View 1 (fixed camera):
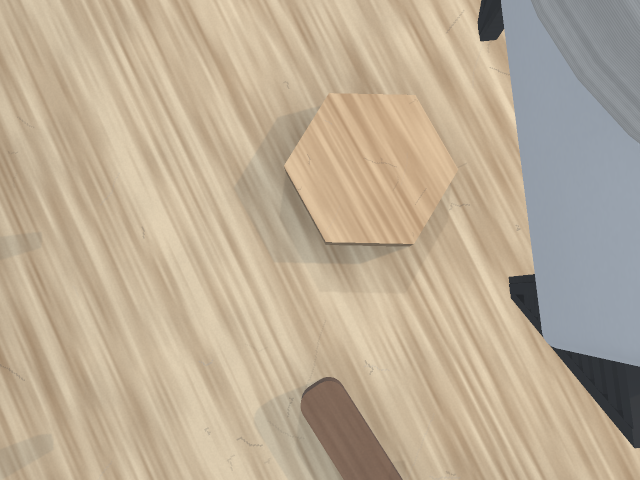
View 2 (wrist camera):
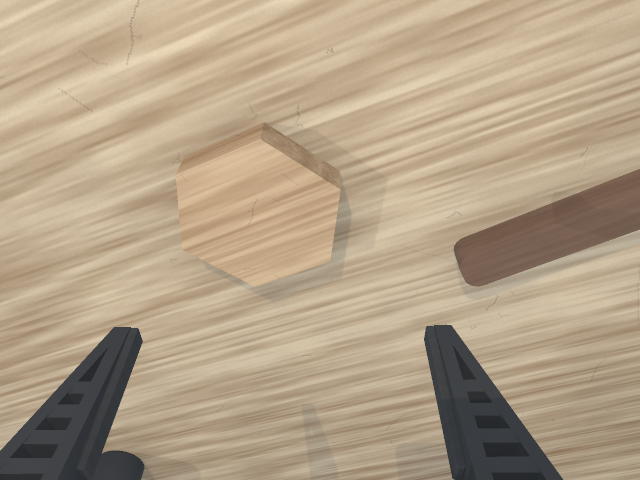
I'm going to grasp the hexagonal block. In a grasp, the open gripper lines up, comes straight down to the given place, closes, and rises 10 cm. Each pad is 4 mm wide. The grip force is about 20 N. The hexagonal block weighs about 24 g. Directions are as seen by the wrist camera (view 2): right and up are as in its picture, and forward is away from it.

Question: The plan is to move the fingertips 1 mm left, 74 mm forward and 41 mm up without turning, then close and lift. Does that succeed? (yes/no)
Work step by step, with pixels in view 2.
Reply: Open fingertips: (208, 184) and (378, 183)
Their height above the table: 9 mm
Way in: a finger hits the hexagonal block at (204, 185).
Answer: no

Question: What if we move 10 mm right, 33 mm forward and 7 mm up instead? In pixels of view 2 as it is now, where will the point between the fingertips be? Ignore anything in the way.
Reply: (325, 285)

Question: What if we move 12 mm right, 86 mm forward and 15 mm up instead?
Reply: (329, 254)

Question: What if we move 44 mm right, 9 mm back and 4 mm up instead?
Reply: (499, 321)

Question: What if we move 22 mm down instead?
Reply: (282, 433)

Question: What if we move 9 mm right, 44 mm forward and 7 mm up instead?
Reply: (322, 282)

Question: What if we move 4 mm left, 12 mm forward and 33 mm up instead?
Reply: (271, 186)

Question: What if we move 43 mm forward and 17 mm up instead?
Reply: (292, 251)
